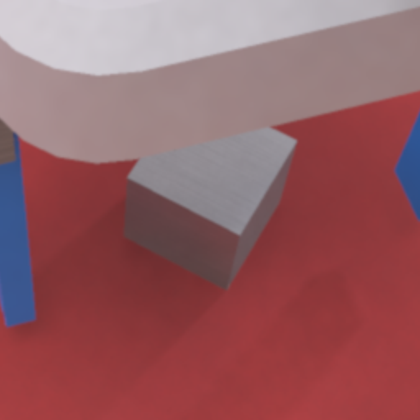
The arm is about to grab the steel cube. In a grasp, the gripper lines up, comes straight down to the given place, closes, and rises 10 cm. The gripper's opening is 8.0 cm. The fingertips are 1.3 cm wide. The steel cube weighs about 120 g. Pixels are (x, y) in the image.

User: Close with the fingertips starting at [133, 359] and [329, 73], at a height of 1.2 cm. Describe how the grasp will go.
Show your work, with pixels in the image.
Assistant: Way in: clear.
The fingers overlap it by 1.3 cm from their tips.
Width at the pads: 2.4 cm
Once gripped, the pads press on it head-on.
Weight: about 120 g
Center of mass: [207, 190], 0.9 cm horizontally from the middle of where it's gripped
The pads can hold that.
Answer: It's held firmly, and lifts cleanly.
